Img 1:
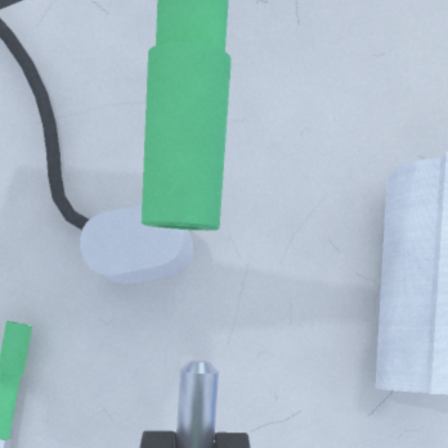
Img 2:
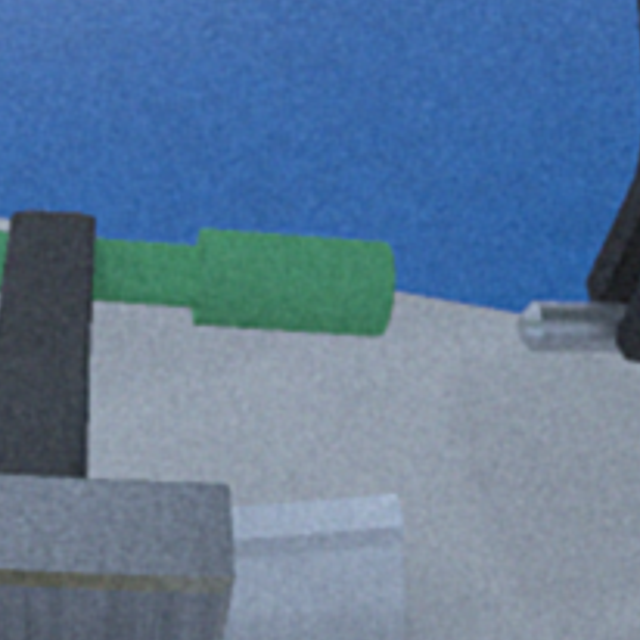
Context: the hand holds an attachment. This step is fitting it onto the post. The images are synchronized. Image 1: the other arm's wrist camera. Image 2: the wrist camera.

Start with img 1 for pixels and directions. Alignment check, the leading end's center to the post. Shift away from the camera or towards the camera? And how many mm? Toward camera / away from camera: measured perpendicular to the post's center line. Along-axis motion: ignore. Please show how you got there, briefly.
Img 1: leading end at [180, 227], post at [200, 361]
Img 2: leading end at [384, 289], post at [522, 326]
Let g be the gap along the axis, d the offset away from img 1's camera, and s the offset to the right in img 1
s ≈ -4.0 mm
In img 1 it looks 18.6 mm out along the axis: 0.99 g + 0.11 d = 18.6
In img 2 it looks -3.8 mm across the axis (down is positive): 0.84 d - 0.54 s = -3.8
Solving: g = 19.6 mm, d = -7.1 mm
Answer: 7.1 mm away
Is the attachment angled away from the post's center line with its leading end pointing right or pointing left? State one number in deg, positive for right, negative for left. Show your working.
Leading end at [180, 227]
20 mm back along its center line: [189, 70]
If it were straight, that would be at [188, 72]
The difference has a component of 0.8 px right
At about 7.53 px/mm, that's 0.8 / 7.53 = 0.1 mm
Its tail end leans asin(0.1 / 20) = 0° that way
Answer: 0
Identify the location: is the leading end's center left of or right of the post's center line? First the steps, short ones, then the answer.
Leading end at [180, 227], post at [200, 361]
Gap along the axis ≈ 19.5 mm
Pushed straight on, it lands at [173, 365]
Its miss has a component of 26.4 px left
Scale that way ≈ 6.58 px/mm
Offset = 26.4 / 6.58 = 4.0 mm
Answer: Left
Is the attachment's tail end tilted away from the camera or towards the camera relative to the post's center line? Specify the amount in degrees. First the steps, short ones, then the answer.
If it were straight, the attachment would be seen about 96° from end-on
It's seen about 93° from end-on
Its tail end leans 96 - 93 = 3° towards the camera, so its leading end points away from the camera
Answer: 3° towards
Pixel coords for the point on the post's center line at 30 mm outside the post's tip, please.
[211, 160]
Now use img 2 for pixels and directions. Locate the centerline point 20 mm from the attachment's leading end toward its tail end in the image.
[211, 277]
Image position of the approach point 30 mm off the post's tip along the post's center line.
[283, 320]
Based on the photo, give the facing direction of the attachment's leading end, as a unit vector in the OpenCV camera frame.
[1.00, 0.08, 0.00]
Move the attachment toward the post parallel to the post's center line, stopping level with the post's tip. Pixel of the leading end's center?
[543, 294]
